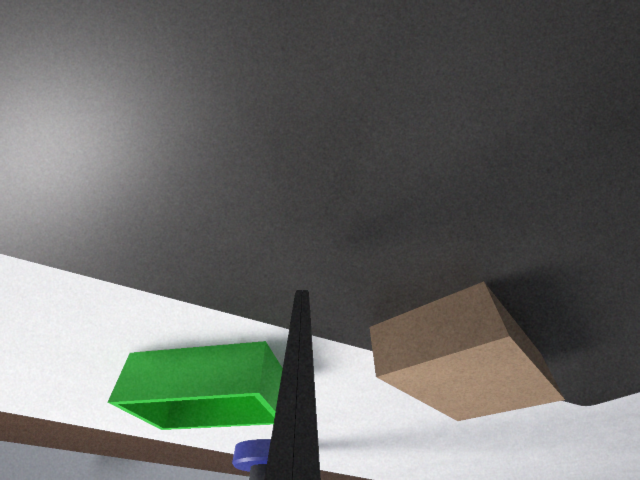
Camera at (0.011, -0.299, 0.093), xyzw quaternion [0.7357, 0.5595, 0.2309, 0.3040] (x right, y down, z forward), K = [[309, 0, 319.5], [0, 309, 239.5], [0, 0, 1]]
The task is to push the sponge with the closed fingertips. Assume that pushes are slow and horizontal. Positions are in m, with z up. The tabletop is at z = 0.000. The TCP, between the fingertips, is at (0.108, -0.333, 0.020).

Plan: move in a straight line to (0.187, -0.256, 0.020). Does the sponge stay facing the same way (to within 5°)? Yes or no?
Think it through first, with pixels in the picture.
The push goes from (302, 292) to (485, 354).
In the picture, it goes mostly right.
The center of mass is at (468, 363). Projected to the push's height, it's at (471, 372).
The push's line passes above the center of mass.
Pushing right, above the center of mass, turns it clockwise.
Answer: No
